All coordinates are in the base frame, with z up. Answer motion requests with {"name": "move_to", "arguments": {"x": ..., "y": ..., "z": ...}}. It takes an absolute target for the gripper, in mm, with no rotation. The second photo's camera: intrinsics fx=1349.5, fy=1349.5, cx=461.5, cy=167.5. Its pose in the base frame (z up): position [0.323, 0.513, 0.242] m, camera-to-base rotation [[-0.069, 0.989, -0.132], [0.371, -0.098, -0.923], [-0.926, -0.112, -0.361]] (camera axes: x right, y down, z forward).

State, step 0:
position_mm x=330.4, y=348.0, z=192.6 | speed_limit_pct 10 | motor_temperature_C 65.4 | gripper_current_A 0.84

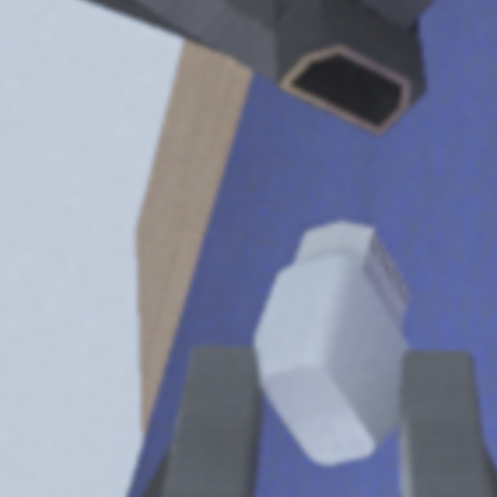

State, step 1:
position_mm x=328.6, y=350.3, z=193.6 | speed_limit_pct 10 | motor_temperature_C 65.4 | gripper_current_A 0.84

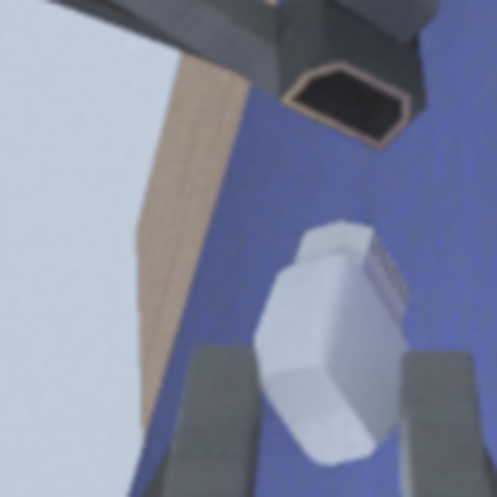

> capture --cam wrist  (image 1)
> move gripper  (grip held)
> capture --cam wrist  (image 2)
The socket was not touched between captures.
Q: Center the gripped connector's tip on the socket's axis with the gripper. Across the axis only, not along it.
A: {"name": "move_to", "arguments": {"x": 327.3, "y": 351.9, "z": 194.2}}

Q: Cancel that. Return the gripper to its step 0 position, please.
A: {"name": "move_to", "arguments": {"x": 330.4, "y": 348.0, "z": 192.6}}
